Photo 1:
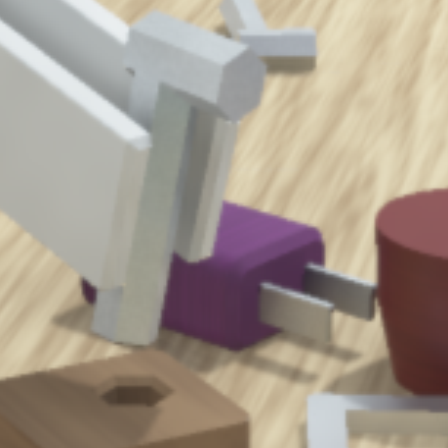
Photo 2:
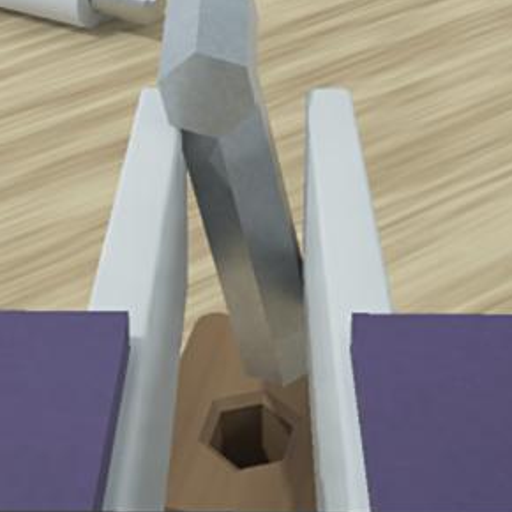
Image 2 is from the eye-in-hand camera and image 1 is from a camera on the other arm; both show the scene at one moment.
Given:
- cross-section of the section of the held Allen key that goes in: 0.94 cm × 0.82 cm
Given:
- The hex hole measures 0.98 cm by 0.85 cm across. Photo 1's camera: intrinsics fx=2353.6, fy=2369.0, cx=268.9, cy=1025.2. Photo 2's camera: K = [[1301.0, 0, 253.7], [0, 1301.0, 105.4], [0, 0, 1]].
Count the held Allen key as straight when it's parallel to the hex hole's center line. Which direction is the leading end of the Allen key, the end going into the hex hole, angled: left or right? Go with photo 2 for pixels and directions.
right
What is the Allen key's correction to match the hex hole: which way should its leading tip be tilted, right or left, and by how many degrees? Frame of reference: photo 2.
Left, 12.0 degrees
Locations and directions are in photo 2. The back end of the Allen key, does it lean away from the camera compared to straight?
Yes
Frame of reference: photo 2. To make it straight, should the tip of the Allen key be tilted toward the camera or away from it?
The tip should be tilted 2.6° away from the camera.
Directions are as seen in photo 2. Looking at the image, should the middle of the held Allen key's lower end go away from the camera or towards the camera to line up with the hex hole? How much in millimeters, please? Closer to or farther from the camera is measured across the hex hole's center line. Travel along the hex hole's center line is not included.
towards, 2.0 mm
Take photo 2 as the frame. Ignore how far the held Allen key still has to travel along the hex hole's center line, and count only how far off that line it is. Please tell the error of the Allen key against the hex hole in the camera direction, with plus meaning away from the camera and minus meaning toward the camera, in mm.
+2.0 mm
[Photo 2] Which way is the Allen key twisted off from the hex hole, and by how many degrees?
Counterclockwise, 14.6°
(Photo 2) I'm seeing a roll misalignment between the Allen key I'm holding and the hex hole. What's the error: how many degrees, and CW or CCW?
14.6° CCW
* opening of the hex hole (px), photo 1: [132, 390]
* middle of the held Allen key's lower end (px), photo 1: [123, 338]
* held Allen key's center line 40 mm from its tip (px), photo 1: [176, 33]
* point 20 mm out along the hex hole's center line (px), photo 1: [131, 250]
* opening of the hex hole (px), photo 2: [251, 429]
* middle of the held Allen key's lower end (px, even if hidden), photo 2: [284, 358]
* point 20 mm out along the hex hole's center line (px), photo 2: [252, 297]
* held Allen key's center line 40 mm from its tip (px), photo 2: [202, 42]
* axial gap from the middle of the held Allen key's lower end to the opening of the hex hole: 9.1 mm
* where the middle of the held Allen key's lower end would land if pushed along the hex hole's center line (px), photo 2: [282, 415]
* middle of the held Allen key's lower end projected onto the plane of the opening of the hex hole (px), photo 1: [124, 401]
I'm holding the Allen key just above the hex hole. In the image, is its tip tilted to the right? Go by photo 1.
No
